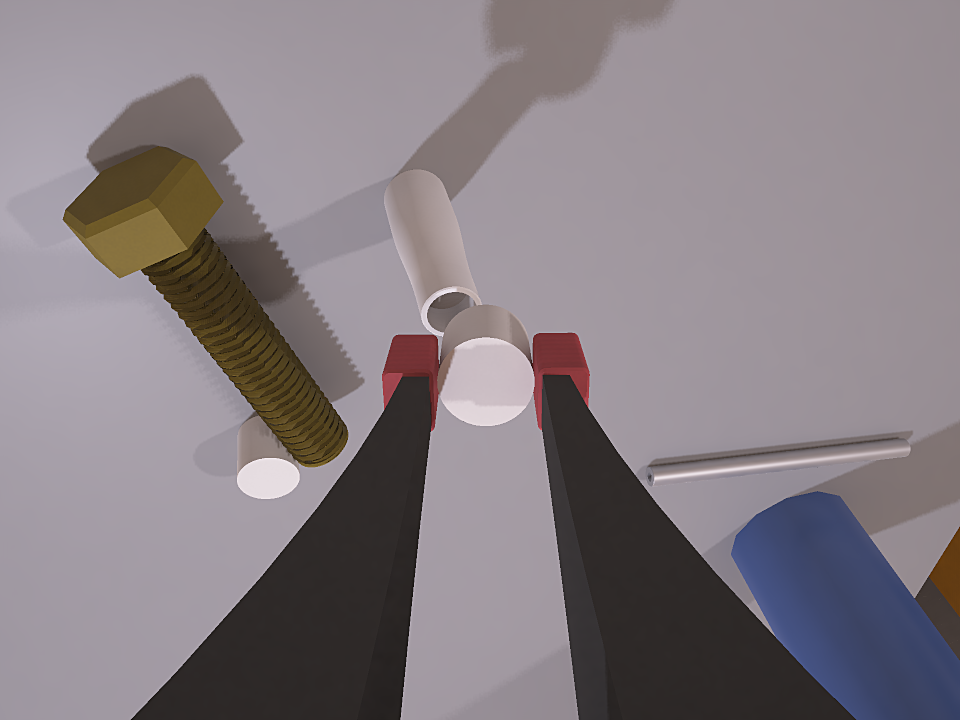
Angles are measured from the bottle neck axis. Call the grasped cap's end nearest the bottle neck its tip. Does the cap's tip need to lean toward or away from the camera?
It needs to lean toward the camera.
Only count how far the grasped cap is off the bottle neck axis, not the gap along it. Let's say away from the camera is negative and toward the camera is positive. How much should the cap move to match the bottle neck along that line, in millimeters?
+3.5 mm
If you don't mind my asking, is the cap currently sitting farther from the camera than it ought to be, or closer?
farther
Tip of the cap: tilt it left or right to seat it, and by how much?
Left by 7°
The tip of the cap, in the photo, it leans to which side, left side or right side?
right
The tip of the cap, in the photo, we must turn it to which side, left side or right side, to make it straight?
left
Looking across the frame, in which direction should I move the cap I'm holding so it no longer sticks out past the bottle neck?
To the left.
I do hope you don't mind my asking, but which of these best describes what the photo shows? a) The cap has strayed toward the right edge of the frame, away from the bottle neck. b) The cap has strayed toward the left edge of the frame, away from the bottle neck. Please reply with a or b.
a
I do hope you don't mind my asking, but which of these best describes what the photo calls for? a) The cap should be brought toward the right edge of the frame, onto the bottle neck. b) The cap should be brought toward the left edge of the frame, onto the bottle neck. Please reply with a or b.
b
